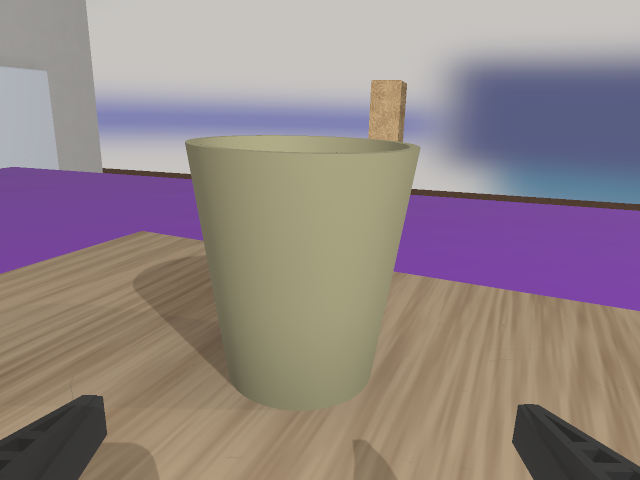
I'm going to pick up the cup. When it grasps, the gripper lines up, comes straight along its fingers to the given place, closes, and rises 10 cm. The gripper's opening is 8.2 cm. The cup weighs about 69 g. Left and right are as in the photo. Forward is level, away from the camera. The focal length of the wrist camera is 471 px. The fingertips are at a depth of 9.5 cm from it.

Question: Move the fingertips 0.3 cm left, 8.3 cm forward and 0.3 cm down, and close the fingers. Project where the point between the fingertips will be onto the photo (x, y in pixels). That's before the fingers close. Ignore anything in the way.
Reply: [307, 282]

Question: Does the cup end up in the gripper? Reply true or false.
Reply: true
